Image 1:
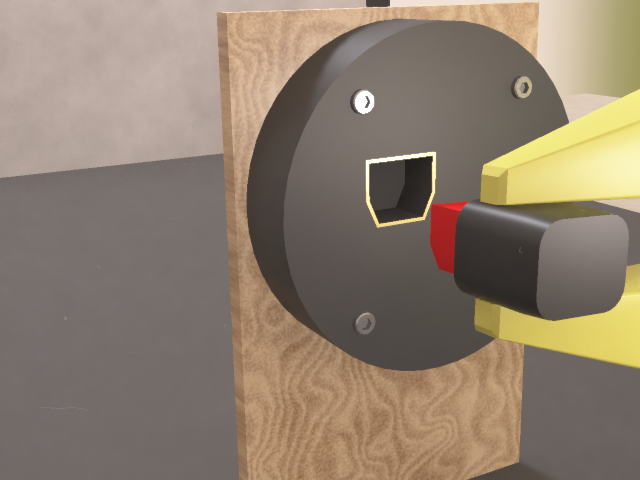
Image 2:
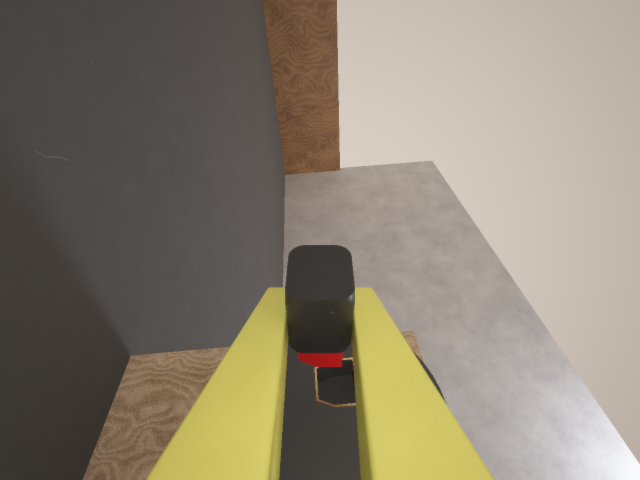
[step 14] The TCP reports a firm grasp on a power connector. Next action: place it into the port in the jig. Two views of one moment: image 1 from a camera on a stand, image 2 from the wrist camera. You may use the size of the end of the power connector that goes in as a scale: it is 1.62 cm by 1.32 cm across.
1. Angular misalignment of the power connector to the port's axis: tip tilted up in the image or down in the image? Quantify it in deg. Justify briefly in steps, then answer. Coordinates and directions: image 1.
Tip at x=462, y=234
30 mm back along its center line: x=569, y=263
If it were straight, that would be at x=568, y=272
The difference has a component of 8.8 px up in the image
At about 5.79 px/mm, that's 8.8 / 5.79 = 1.5 mm
Its back end leans asin(1.5 / 30) = 3° that way, so its tip points down in the image
Answer: Down, 3°

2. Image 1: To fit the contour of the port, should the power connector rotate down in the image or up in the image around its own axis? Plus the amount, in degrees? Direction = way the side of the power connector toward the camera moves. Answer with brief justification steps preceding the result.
Across its tip, its midline runs from x=460, y=266 to x=463, y=201
Matched to the port, that would run from x=462, y=265 to x=461, y=201
So it's rolled about 4° up in the image
Answer: Down, 4°

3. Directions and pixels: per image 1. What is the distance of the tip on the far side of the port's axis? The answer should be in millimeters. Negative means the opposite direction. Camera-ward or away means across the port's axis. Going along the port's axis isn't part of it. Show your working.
Image 1: tip at x=462, y=234, port at x=401, y=190
Image 2: tip at x=319, y=344, port at x=336, y=381
Let g be the gap along the axis, d the offset away from image 1's camera, and s the offset downward in image 1
s ≈ 4.6 mm
In image 1 it looks 14.3 mm out along the axis: 0.59 g + 0.81 d - 0.02 s = 14.3
In image 2 it looks 11.3 mm out along the axis: 0.48 g - 0.83 d + 0.29 s = 11.3
Solving: g = 22.8 mm, d = 1.2 mm
Answer: 1.2

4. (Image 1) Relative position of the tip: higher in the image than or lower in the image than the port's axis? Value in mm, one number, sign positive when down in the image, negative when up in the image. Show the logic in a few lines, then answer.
Tip at x=462, y=234, port at x=401, y=190
Gap along the axis ≈ 22.8 mm
Pushed straight in, it lands at x=399, y=211
Its miss has a component of 20.8 px down in the image
Scale that way ≈ 4.52 px/mm
Offset = 20.8 / 4.52 = 4.6 mm
Answer: 4.6
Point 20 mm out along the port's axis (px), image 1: x=456, y=207
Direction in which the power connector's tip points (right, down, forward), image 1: [-0.49, -0.18, 0.86]
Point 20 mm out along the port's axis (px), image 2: x=335, y=349
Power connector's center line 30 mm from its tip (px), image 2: x=319, y=279
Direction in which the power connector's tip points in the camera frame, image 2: [0.00, 0.77, 0.64]
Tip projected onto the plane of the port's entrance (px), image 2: x=323, y=381

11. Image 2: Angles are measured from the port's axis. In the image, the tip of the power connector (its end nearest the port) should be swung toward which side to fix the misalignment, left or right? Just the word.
right

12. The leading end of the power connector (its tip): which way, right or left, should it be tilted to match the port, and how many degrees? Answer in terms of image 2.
Right, 3°
